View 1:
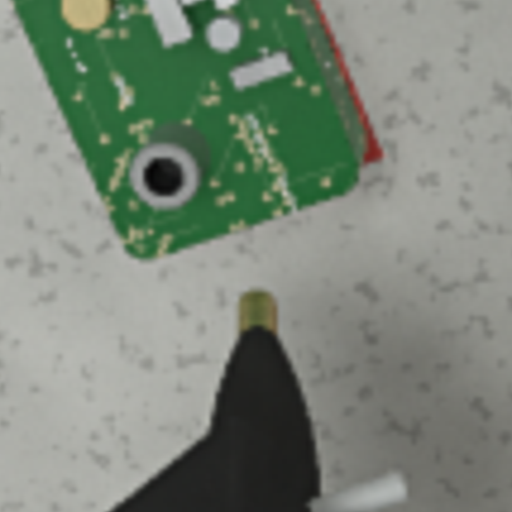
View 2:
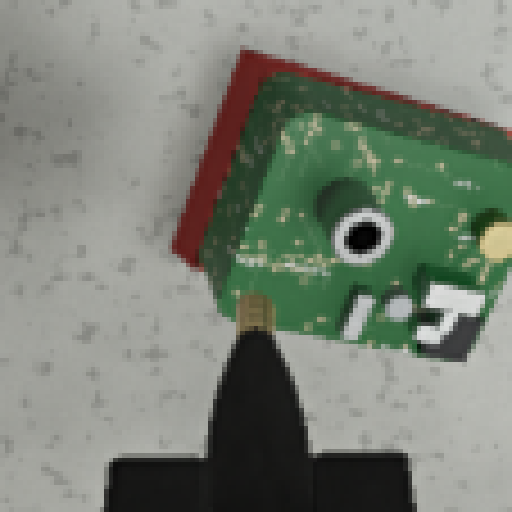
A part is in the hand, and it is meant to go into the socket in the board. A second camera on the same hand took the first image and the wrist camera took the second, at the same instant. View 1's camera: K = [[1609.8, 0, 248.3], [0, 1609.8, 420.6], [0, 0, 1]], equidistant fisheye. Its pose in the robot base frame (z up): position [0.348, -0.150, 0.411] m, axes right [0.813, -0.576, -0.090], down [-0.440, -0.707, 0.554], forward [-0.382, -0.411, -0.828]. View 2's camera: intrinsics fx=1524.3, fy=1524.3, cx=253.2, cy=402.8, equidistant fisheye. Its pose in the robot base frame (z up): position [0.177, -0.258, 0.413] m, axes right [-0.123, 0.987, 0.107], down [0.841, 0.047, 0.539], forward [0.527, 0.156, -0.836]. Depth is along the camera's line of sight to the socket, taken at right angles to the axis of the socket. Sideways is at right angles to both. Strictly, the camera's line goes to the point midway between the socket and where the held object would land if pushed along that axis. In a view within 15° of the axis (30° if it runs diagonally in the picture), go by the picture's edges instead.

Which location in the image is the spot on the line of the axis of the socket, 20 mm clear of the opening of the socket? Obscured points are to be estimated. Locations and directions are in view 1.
(133,228)

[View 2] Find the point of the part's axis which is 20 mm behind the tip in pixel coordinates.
(256,391)

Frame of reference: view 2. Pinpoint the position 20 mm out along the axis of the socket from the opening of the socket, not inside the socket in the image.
(404,307)

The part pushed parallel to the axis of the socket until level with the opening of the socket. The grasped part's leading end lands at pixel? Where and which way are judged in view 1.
(268,270)

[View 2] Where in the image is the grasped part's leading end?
(254,307)

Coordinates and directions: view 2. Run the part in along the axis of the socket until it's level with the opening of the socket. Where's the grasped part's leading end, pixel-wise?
(235,263)

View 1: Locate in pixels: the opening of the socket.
(163,177)

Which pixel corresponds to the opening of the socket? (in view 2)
(363,237)

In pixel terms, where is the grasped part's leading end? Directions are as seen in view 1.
(256,305)

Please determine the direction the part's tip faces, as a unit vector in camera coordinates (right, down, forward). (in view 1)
[-0.01, -0.58, 0.81]

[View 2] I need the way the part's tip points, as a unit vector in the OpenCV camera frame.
[-0.01, -0.58, 0.81]

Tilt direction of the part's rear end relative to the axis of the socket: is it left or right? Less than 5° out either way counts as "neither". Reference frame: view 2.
Left

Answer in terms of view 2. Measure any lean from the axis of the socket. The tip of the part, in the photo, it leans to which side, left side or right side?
right

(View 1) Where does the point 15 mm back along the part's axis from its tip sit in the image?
(258,370)

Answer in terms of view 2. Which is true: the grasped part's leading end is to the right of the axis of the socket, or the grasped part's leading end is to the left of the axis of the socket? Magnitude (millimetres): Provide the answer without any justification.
18 mm left

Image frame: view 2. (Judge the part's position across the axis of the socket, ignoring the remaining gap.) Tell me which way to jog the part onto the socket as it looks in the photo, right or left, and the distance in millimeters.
Right, 18 millimeters
